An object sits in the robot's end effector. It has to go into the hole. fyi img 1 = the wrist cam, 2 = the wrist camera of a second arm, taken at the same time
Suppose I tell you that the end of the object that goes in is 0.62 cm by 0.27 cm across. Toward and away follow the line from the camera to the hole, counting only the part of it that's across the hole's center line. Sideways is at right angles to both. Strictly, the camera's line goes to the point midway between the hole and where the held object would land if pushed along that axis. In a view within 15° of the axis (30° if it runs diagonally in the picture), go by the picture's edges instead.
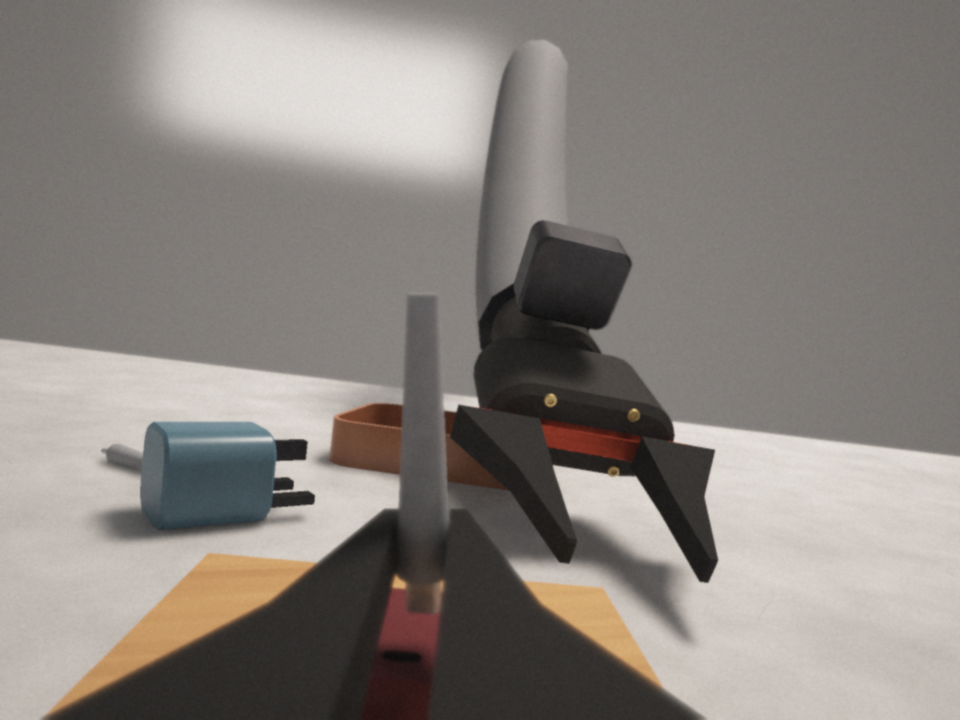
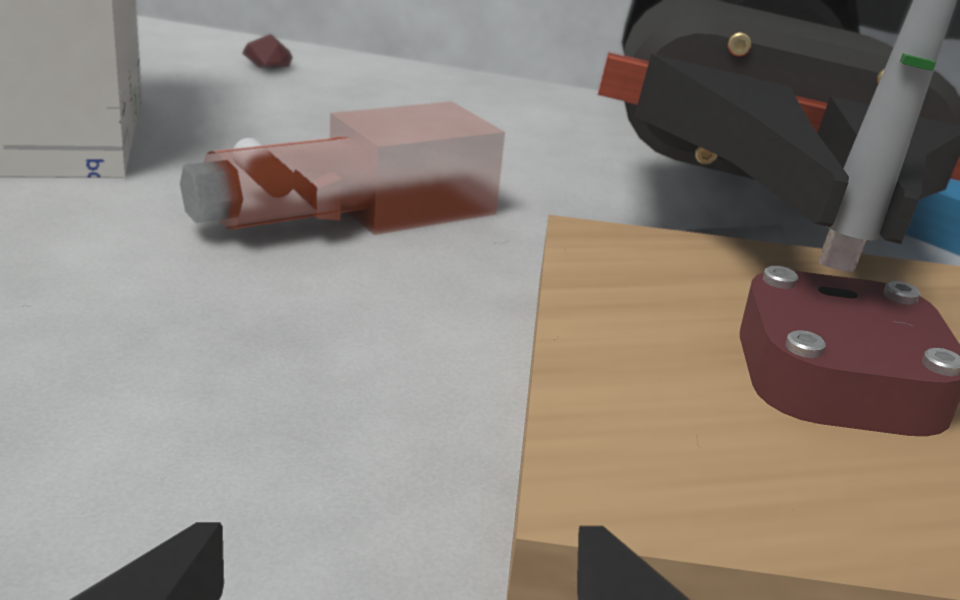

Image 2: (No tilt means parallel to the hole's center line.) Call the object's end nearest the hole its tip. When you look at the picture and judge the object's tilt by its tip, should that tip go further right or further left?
The tip should go further right.
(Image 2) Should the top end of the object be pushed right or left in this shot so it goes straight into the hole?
Left.
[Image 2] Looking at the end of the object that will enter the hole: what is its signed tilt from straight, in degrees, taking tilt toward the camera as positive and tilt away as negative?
7°
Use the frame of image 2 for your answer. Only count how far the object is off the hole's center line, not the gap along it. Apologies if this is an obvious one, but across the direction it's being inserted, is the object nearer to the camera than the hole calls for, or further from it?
nearer
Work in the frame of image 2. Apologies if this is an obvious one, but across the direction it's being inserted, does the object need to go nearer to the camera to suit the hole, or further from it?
further
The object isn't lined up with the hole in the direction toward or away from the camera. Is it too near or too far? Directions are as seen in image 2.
Too near
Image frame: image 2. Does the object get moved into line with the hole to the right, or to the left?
right
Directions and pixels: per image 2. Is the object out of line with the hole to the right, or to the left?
left
